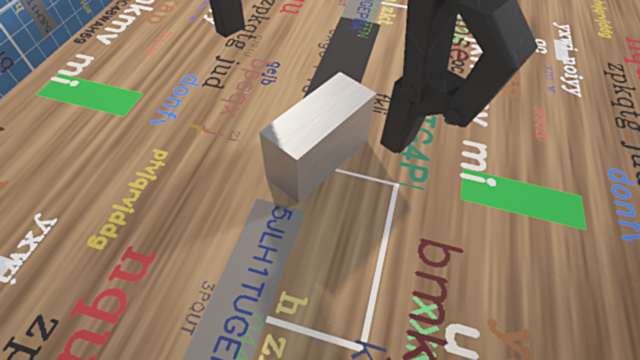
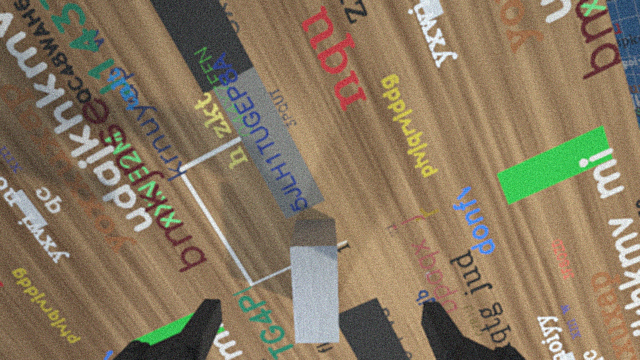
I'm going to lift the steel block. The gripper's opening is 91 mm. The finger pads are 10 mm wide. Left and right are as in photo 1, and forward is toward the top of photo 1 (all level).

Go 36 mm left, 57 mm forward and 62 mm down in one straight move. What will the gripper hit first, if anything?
The steel block
